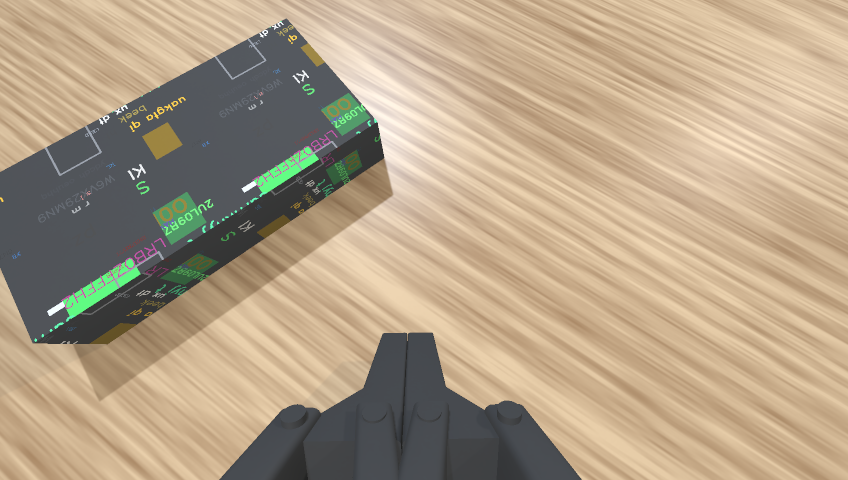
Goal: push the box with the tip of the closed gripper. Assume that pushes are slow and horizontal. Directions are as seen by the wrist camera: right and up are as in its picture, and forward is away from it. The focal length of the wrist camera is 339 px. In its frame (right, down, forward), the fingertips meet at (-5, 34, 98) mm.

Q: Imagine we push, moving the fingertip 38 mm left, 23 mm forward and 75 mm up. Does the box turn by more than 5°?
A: Yes.

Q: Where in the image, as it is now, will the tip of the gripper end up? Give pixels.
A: (303, 125)

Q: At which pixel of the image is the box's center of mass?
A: (202, 171)
